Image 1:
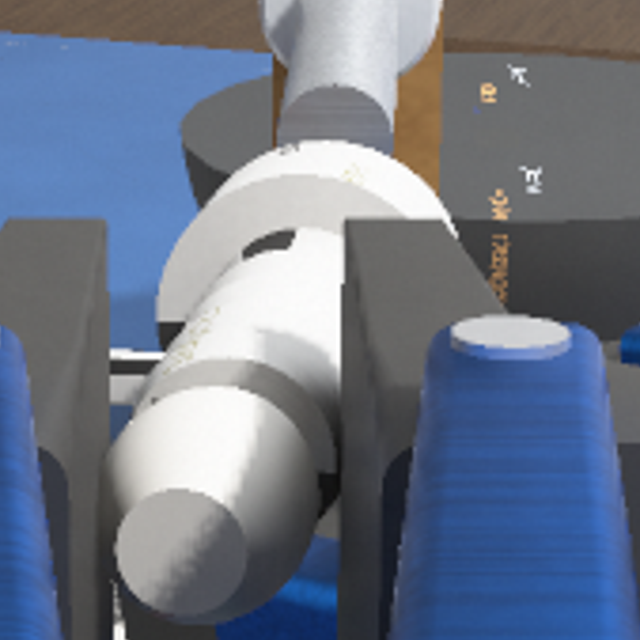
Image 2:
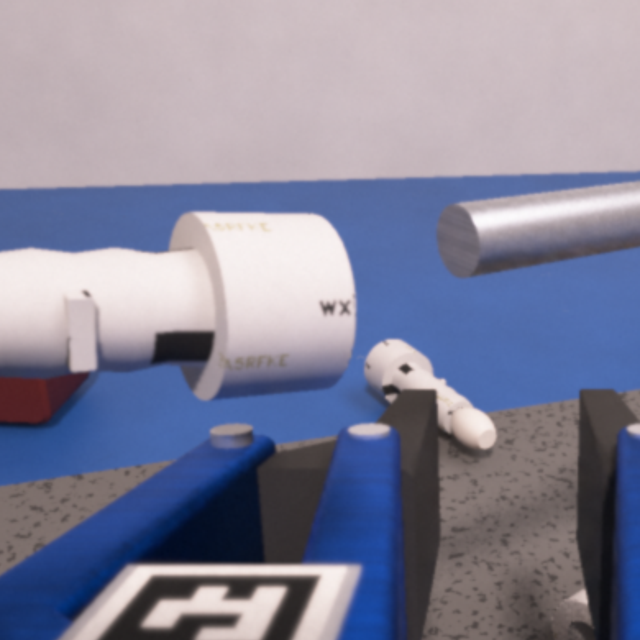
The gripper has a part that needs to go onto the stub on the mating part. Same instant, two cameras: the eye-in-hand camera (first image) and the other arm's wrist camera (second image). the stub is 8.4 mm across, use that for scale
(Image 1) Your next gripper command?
Tilt the part's tail end 5° right and 5° to the far side, pivoting on its leading end. Move the part 0.44 cm to the near side. Then guide it straight on.
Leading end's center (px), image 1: [326, 277]
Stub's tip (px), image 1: [334, 141]
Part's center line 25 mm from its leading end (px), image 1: [279, 366]
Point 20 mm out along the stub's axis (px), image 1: [326, 221]
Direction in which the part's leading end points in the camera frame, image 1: [0.14, -0.25, 0.96]
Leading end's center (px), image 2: [318, 303]
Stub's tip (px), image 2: [457, 241]
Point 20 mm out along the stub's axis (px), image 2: [300, 265]
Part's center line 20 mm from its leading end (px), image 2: [122, 311]
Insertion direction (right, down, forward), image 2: [0.78, -0.25, 0.58]
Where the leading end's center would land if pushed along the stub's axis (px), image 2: [456, 278]
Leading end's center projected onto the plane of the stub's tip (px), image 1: [333, 201]
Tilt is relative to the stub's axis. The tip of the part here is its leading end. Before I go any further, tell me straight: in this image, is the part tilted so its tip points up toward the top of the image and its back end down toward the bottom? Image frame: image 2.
No
